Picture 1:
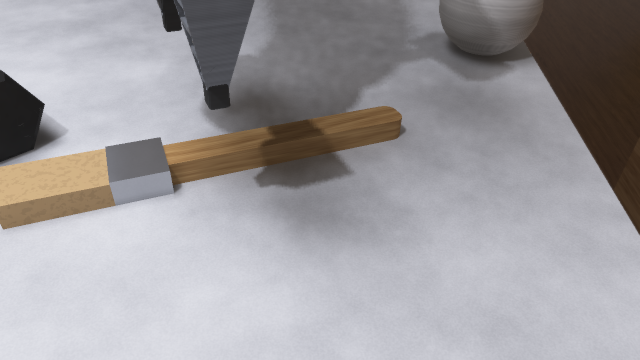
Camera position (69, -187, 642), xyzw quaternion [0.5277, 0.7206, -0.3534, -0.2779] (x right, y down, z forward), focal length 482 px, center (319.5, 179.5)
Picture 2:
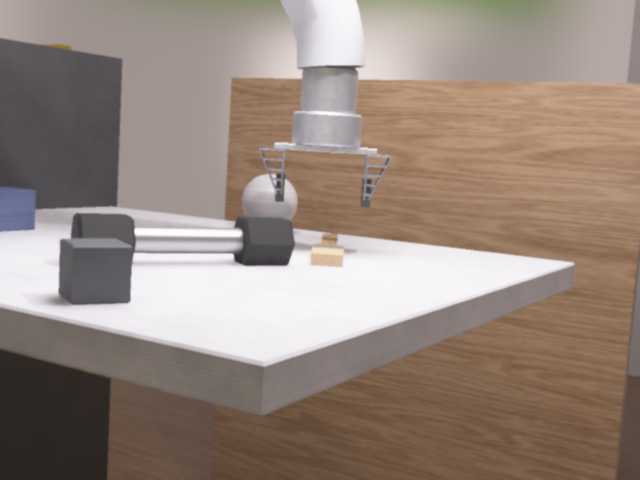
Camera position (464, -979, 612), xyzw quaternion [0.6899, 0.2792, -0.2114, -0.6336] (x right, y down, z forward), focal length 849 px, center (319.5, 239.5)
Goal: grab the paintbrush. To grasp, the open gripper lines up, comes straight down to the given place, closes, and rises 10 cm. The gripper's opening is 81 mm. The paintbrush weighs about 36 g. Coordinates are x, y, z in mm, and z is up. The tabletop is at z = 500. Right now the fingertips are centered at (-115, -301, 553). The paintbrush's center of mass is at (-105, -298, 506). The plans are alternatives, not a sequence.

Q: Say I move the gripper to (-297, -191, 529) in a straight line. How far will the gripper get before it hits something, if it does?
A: All the way

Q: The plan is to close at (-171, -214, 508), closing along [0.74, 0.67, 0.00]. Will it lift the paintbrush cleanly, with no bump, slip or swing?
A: Yes.

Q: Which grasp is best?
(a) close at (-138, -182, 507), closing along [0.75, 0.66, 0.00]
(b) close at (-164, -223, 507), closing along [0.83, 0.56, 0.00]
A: (b)
